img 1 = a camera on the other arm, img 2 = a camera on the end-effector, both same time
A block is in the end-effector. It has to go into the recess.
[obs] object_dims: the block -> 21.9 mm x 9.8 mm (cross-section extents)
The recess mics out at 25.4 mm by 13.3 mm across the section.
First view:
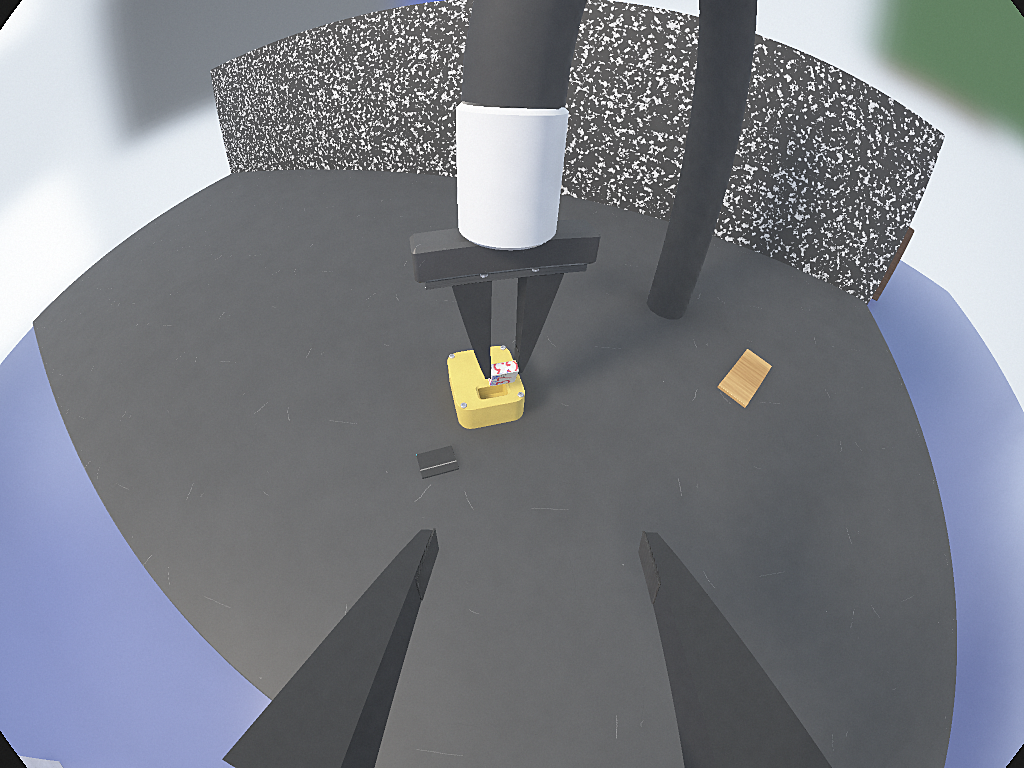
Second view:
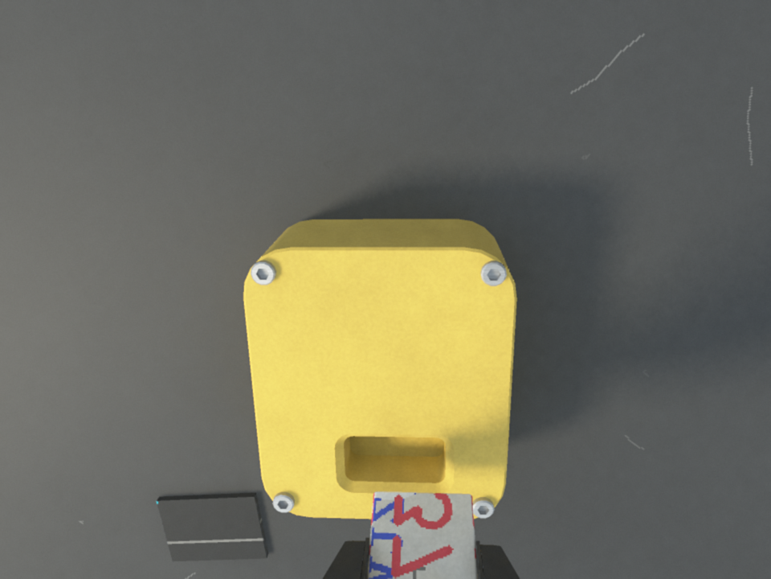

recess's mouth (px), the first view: (493, 390)
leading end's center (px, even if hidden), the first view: (501, 379)
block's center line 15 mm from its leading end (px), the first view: (503, 372)
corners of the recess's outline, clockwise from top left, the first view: (477, 387), (505, 382), (508, 393), (480, 398)
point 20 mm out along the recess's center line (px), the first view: (493, 374)
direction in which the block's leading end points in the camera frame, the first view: [-0.14, 0.36, 0.92]
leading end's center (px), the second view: (422, 502)
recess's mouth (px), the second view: (394, 464)
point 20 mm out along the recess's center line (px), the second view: (390, 520)
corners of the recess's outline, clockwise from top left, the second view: (342, 440), (446, 442), (445, 488), (344, 485)
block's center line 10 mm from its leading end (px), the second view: (422, 546)
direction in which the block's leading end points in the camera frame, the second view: [0.05, -0.66, 0.75]
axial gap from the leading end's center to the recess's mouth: 13.1 mm
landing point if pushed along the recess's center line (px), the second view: (422, 467)
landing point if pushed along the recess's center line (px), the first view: (500, 389)
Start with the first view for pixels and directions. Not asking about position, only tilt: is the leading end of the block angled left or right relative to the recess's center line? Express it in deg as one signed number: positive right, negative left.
-5
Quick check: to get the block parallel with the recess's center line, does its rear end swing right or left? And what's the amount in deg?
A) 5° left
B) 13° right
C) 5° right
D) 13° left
A
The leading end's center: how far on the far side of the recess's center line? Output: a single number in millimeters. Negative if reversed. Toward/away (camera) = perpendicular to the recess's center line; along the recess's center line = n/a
1.2
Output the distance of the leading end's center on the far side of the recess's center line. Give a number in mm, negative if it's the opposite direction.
1.2
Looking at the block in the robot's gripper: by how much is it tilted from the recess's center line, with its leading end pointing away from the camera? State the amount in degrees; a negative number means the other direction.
21
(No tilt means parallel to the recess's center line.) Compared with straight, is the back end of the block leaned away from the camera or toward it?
Toward the camera
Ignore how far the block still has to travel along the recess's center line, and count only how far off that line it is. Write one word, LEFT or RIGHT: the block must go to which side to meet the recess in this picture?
LEFT
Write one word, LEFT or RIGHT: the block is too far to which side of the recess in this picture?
RIGHT
